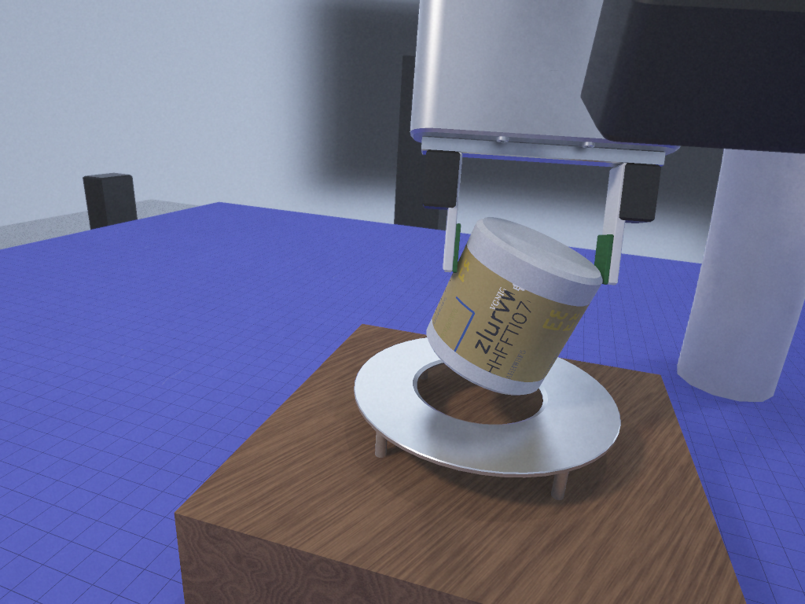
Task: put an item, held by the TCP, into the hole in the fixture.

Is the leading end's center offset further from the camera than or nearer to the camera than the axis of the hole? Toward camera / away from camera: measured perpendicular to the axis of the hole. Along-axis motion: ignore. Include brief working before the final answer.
Leading end at (481, 357), hole at (479, 387)
Gap along the axis ≈ 14.3 mm
Pushed straight in, it lands at (478, 384)
Its miss has a component of 2.8 px further from the camera
Scale that way ≈ 1.01 px/mm
Offset = 2.8 / 1.01 = 2.8 mm
Final answer: Further
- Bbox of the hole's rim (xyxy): [417, 358, 543, 422]
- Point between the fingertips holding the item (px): (526, 277)
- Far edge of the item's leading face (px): (485, 334)
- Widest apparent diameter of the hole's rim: 127 px
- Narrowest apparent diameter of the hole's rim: 61 px
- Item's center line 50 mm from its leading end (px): (531, 264)
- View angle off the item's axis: 65 degrees
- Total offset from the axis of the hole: 2.8 mm
